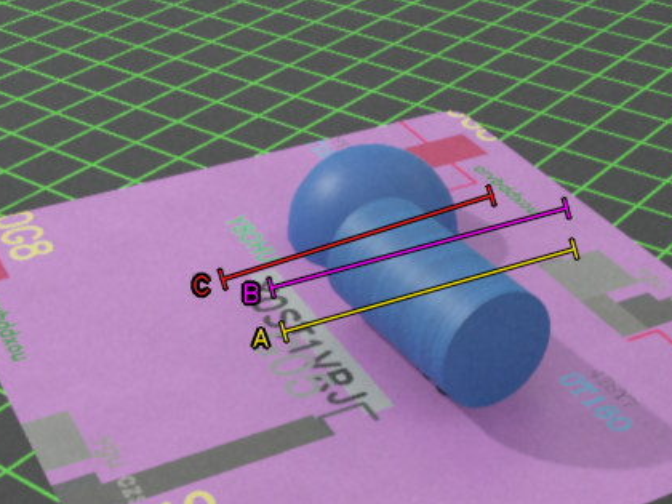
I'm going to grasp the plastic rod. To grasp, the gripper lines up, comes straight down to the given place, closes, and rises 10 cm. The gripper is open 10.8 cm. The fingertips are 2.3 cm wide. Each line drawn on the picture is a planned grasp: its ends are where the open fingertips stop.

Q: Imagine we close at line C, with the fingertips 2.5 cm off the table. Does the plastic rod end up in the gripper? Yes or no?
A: Yes
